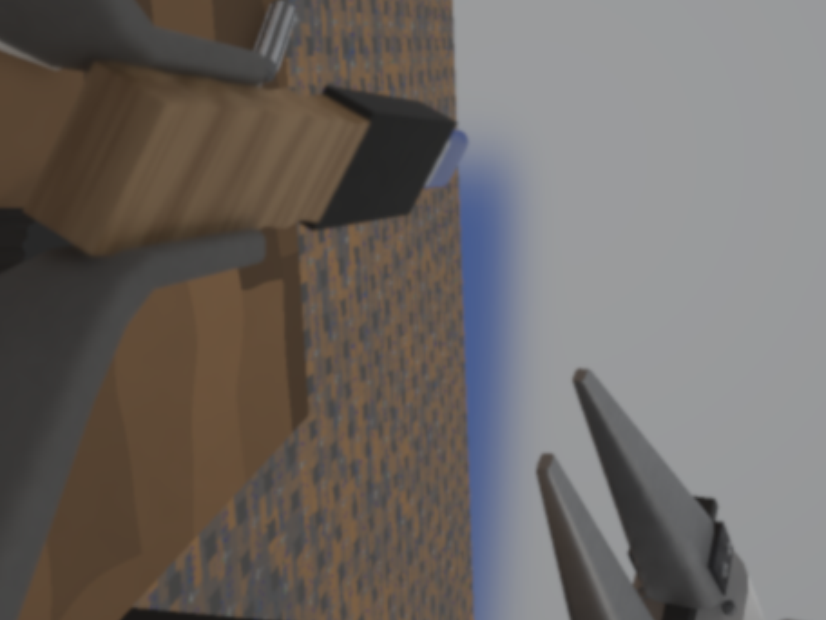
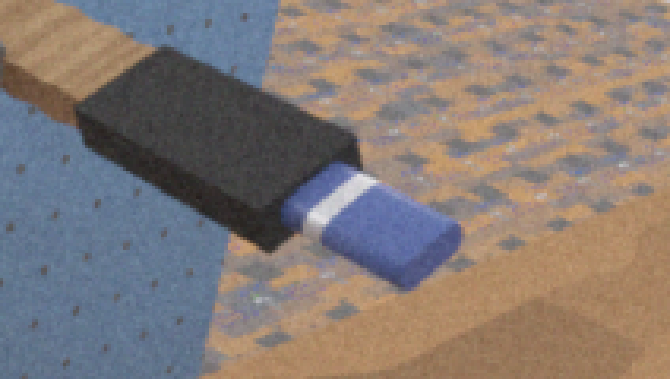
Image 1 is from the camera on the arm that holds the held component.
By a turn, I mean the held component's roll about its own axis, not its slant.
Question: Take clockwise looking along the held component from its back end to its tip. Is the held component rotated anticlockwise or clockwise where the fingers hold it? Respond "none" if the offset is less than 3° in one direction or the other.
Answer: Clockwise
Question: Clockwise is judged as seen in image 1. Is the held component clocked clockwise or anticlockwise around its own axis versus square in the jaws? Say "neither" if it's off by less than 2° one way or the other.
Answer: Clockwise
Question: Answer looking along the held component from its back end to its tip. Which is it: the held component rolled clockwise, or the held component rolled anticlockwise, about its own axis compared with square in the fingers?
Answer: Clockwise
